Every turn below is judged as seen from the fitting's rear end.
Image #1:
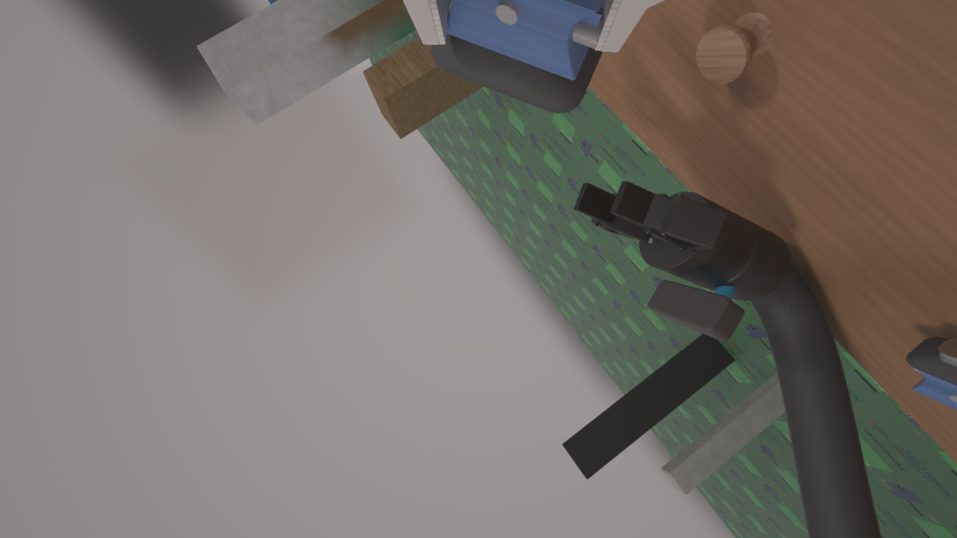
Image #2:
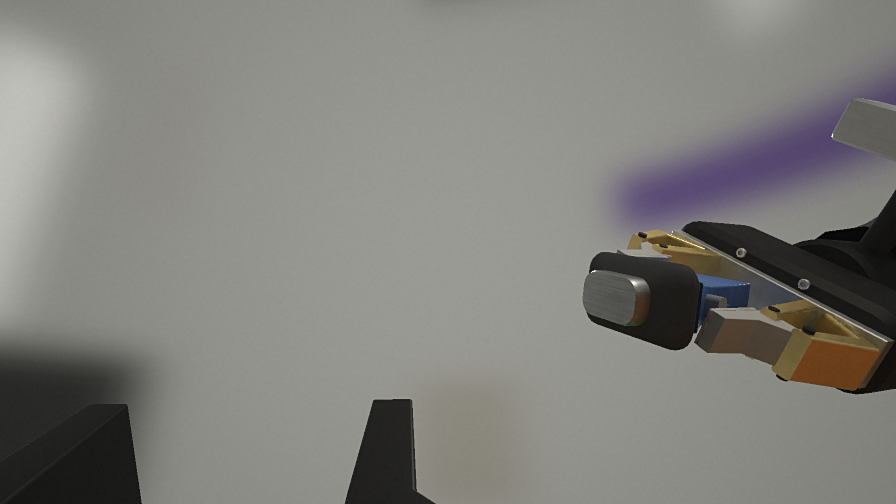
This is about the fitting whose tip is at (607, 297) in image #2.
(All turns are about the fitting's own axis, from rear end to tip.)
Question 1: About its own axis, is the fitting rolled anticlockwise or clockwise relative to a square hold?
clockwise
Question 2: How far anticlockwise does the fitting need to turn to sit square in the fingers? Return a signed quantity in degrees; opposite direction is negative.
19
